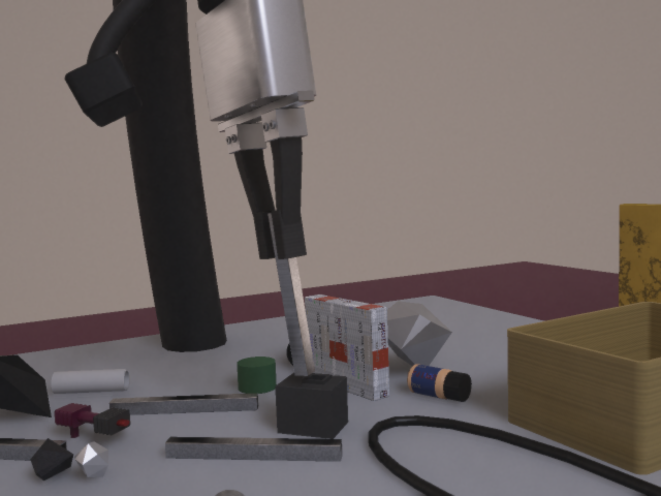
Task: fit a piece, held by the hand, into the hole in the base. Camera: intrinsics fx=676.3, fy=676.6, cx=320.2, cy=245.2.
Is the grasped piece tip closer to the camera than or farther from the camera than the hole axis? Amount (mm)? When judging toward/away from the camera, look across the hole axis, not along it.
Unclear from this view: probably between 10.0 mm closer and 0.0 mm. A closer look or another angle would help.
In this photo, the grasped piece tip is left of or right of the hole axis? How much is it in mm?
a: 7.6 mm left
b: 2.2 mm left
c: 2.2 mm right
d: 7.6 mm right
a
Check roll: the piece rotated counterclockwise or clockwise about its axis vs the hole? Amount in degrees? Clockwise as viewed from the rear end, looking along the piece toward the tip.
Hard to tell from this view: somewhere between 18 degrees clockwise and 13 degrees counterclockwise. A closer look or another angle would help.
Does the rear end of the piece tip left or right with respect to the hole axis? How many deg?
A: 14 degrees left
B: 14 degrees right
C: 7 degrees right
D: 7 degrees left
D
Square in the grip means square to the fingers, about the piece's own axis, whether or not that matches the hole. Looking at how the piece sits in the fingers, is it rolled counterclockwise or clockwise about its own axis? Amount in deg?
Hard to tell from this view: somewhere between 1 degree counterclockwise and 33 degrees counterclockwise. A closer look or another angle would help.
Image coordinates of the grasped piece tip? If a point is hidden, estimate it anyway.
[305, 373]
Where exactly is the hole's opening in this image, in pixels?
[317, 377]
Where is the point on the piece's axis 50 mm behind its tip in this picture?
[292, 298]
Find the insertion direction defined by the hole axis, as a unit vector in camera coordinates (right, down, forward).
[0.04, 0.99, 0.10]
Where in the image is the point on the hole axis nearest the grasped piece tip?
[316, 369]
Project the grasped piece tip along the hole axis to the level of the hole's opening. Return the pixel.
[305, 380]
